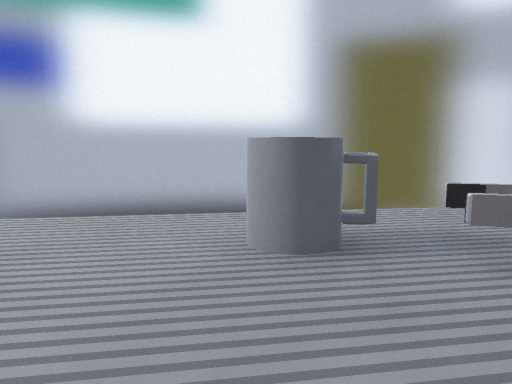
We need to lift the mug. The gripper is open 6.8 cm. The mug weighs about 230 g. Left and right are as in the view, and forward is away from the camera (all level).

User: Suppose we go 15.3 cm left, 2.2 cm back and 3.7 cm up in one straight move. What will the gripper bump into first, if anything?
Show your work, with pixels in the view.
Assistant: Path of the gripper's tip: [454, 200] to [262, 153]
Height above the table: 4.1 cm to 7.8 cm
After 7.0 cm, a finger hits the mug at [375, 165].
Answer: The mug
